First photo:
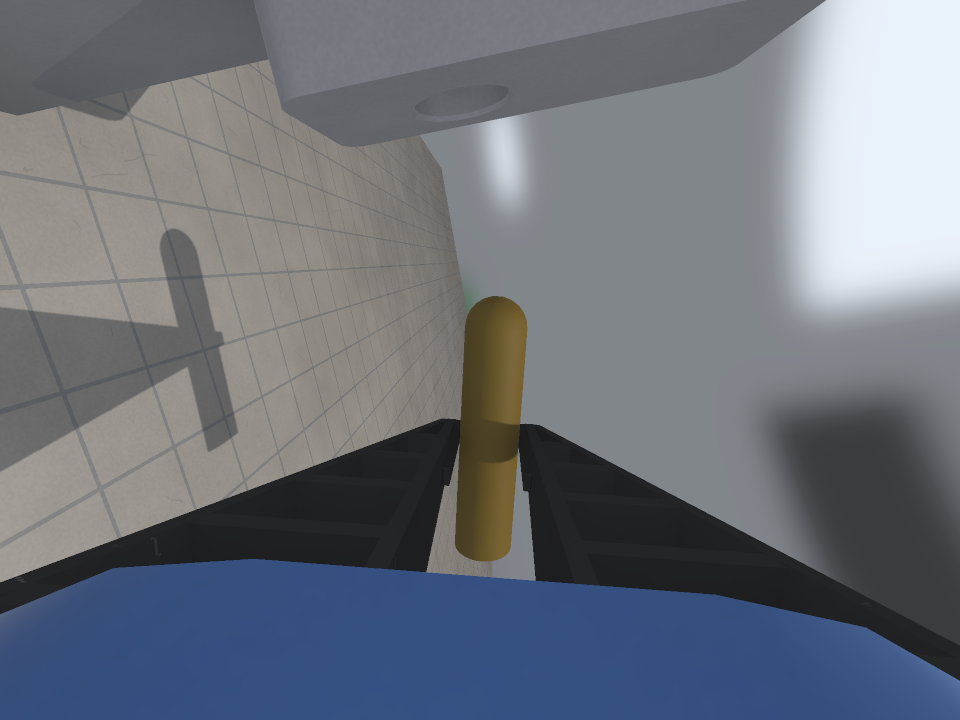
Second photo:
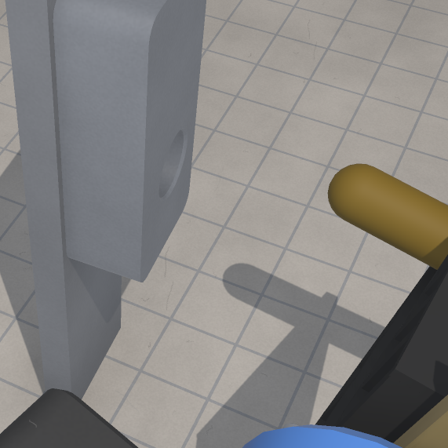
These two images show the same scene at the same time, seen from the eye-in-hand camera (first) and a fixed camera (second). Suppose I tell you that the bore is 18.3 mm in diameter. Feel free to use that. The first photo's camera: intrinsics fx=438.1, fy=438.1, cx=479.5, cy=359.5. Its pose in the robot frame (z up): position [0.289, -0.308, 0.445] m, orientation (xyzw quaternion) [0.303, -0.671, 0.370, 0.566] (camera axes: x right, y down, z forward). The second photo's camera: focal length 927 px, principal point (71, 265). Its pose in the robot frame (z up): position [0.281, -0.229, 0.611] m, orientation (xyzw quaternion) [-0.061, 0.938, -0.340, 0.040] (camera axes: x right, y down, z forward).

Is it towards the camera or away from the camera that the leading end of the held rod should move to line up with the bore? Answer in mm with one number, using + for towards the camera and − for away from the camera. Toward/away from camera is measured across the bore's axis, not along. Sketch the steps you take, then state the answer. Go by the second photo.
The second photo: tip at (332, 179), bore at (173, 164)
The first photo: tip at (498, 296), bore at (462, 105)
Let g be the gap along the axis, d the offset away from the second photo's camera, and s the offset downward in the second photo
s ≈ -7.8 mm
In the second photo it looks 39.4 mm out along the axis: 0.97 g + 0.23 d = 39.4
In the first photo it looks 0.9 mm across the axis (right is positive): -0.68 d - 0.74 s = 0.9
Solving: g = 38.9 mm, d = 7.2 mm
So: 7.2
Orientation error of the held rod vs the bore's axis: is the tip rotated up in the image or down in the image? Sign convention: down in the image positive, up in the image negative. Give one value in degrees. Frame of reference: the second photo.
-12
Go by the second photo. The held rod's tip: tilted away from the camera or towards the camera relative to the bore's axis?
Towards
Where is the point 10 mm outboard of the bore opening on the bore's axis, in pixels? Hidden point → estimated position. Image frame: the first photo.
(471, 160)
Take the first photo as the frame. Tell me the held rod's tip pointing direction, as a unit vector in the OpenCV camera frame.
[0.05, -0.98, -0.21]
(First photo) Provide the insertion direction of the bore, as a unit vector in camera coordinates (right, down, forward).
[-0.17, -0.95, -0.26]
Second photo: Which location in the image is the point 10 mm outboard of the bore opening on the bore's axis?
(209, 175)
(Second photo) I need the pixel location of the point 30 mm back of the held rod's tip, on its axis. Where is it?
(441, 237)
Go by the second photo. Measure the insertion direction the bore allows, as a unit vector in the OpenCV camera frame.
[-0.90, -0.31, 0.30]
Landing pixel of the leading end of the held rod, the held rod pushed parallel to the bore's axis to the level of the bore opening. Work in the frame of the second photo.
(188, 138)
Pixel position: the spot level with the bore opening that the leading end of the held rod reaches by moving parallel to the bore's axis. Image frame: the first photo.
(469, 118)
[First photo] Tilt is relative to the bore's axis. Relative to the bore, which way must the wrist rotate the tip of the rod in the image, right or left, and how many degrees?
Left, 13 degrees
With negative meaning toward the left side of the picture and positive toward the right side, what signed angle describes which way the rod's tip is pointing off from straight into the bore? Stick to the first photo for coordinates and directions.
+13°
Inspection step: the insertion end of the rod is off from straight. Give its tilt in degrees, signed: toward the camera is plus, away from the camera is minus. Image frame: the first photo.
-3°
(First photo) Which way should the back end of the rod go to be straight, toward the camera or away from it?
Away from the camera, by 3°.
